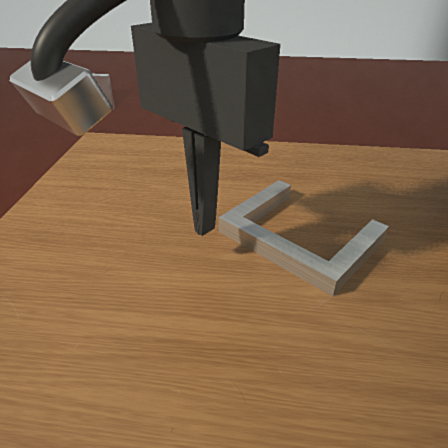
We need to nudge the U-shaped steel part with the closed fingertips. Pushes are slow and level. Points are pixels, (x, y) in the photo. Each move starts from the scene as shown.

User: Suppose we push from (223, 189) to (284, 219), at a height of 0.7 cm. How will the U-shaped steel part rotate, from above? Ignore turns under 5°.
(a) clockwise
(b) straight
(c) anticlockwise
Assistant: a

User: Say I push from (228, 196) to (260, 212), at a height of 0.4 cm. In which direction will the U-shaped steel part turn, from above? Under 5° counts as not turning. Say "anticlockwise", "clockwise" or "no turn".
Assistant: no turn

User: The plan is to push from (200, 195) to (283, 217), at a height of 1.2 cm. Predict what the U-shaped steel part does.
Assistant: It slides, and turns clockwise by about 5° (seen from above).

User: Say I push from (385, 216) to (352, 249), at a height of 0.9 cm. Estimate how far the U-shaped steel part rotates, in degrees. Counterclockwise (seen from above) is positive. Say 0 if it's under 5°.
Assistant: -23

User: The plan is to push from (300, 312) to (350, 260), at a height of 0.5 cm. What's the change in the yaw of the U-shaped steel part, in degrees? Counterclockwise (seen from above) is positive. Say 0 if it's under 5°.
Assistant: 26

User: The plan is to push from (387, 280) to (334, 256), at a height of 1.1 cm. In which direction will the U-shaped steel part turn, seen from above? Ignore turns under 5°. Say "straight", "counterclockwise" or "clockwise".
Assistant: straight

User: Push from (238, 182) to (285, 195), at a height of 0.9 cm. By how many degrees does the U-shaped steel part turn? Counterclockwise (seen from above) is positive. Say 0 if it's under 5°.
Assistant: -11
